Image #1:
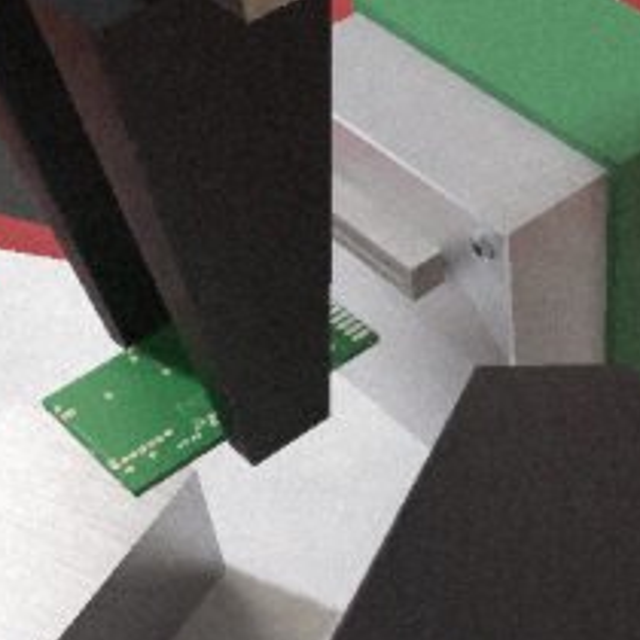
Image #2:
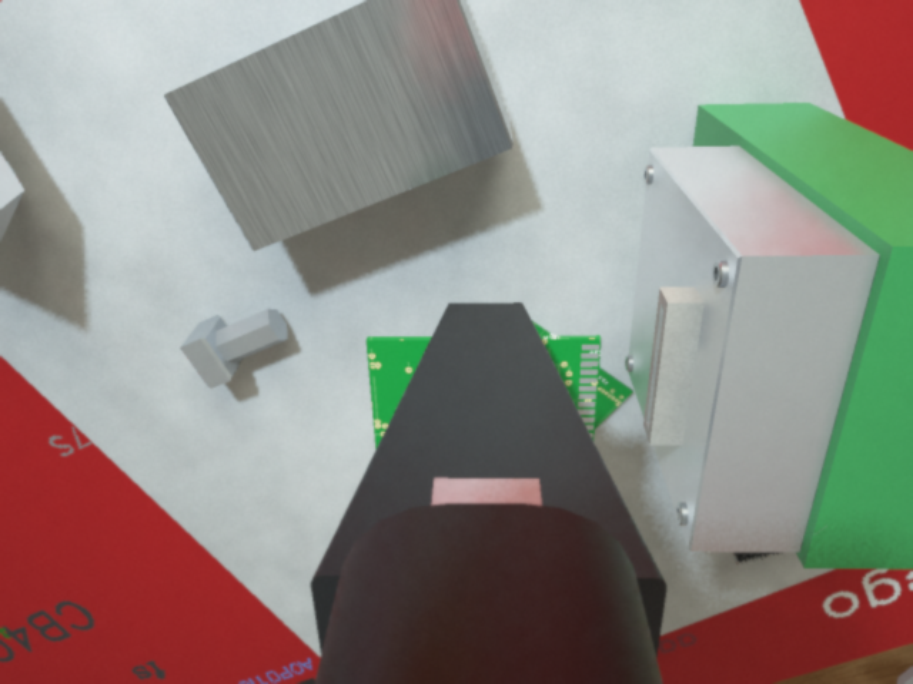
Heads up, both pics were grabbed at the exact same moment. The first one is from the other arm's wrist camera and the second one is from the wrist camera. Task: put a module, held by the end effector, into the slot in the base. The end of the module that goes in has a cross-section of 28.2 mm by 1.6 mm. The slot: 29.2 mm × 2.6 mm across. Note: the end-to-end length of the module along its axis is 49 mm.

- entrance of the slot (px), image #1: (351, 239)
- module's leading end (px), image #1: (328, 298)
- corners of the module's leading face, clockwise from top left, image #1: (279, 257), (379, 334), (380, 341), (281, 264)
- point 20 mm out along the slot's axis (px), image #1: (260, 294)
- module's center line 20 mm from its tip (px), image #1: (235, 356)
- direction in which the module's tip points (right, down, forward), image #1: [0.74, -0.54, 0.40]
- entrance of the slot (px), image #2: (654, 368)
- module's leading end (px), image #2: (596, 394)
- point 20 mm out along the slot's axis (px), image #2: (558, 369)
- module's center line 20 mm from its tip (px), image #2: (504, 395)
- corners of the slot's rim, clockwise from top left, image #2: (660, 303), (663, 308), (648, 429), (646, 422)
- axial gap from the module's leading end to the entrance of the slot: 11 mm
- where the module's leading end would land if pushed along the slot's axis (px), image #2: (649, 394)
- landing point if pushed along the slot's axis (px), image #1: (378, 267)
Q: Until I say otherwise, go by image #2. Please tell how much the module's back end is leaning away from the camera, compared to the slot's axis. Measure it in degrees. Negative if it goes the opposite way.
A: 0
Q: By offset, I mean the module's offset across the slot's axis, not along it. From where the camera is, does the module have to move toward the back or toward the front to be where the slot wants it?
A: front
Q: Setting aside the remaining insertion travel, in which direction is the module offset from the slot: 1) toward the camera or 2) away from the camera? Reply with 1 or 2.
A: 2
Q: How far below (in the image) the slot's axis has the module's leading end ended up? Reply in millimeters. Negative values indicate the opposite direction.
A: 6
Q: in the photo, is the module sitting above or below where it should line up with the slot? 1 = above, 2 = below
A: 2
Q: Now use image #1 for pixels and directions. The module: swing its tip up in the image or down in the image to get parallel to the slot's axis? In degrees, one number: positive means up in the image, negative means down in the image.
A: 0
